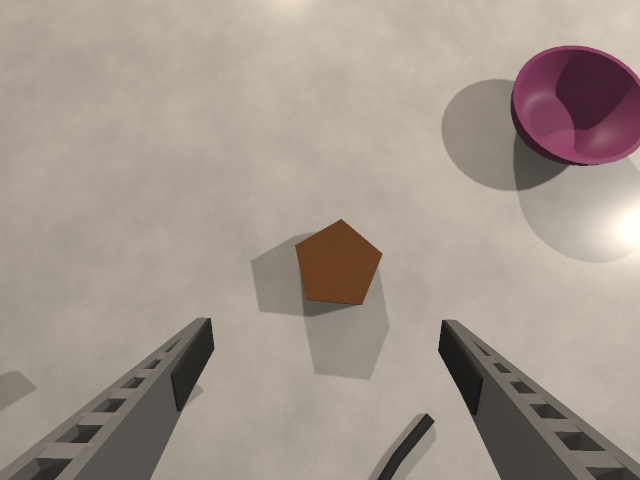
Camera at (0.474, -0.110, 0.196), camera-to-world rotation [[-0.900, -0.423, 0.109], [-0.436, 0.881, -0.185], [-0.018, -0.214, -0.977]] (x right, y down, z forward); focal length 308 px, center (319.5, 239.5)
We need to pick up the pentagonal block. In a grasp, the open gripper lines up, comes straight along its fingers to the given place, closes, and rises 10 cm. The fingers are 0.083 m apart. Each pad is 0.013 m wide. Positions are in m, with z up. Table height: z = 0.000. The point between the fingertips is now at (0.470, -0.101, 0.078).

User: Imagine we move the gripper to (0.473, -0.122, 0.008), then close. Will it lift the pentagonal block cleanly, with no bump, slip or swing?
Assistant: Yes.

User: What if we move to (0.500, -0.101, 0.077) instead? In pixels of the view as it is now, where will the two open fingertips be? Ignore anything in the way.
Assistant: (147, 297) and (363, 299)

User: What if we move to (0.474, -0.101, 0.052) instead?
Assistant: (227, 325) and (410, 326)

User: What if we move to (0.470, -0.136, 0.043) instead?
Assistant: (272, 263) and (439, 263)

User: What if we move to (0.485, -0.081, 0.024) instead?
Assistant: (206, 348) and (362, 349)

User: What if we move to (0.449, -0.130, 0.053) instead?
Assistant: (304, 291) and (488, 293)

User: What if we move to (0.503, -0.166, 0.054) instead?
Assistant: (238, 178) and (406, 177)

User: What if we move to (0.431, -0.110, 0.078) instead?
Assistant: (319, 361) and (553, 363)

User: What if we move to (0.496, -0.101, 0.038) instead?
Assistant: (198, 304) and (362, 305)
